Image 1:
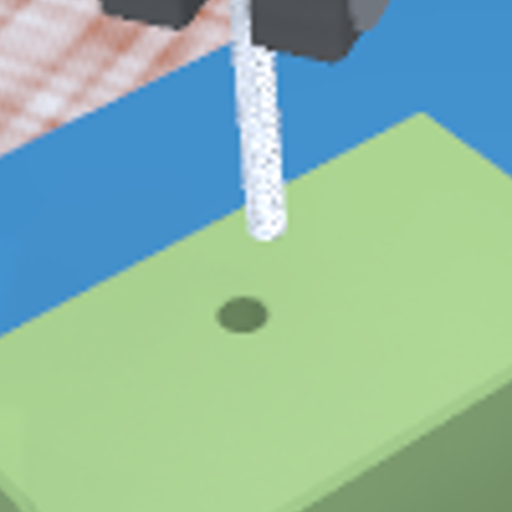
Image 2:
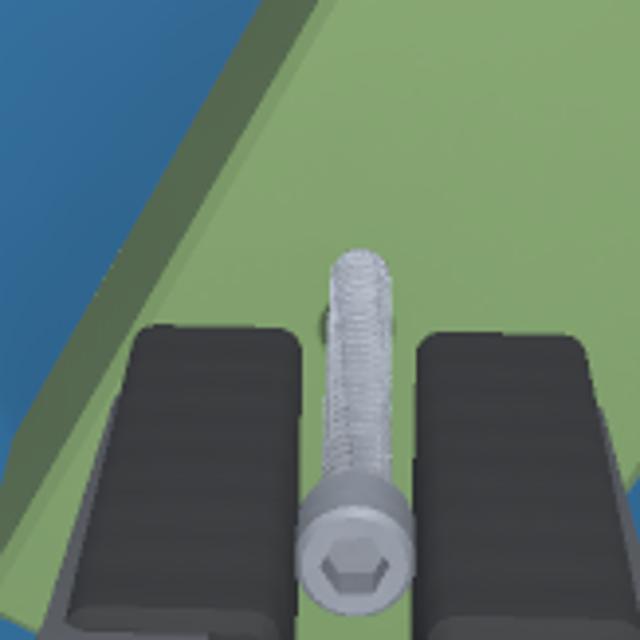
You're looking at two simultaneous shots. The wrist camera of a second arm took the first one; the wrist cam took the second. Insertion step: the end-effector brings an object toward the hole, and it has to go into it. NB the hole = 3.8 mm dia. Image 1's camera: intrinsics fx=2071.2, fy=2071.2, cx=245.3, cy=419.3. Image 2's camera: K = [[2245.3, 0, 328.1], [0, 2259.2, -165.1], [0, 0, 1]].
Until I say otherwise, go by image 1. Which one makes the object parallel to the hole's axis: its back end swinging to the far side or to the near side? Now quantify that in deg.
0.8° to the near side
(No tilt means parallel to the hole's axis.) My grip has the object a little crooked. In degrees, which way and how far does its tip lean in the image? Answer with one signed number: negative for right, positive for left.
-2.7°
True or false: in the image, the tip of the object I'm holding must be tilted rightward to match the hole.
False
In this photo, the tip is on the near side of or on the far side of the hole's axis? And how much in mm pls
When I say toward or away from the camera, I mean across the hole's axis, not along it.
4.6 mm to the far side
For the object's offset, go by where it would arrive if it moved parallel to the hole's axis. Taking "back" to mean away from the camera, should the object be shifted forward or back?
forward
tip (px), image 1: (267, 229)
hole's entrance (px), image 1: (242, 313)
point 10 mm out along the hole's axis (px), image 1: (239, 215)
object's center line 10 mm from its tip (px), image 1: (259, 126)
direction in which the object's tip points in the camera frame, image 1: [0.07, 0.68, 0.73]
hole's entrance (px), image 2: (356, 329)
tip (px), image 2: (360, 274)
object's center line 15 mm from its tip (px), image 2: (357, 415)
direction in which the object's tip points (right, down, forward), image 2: [0.02, -0.22, 0.98]
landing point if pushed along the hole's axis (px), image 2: (357, 240)
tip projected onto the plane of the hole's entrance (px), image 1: (267, 272)
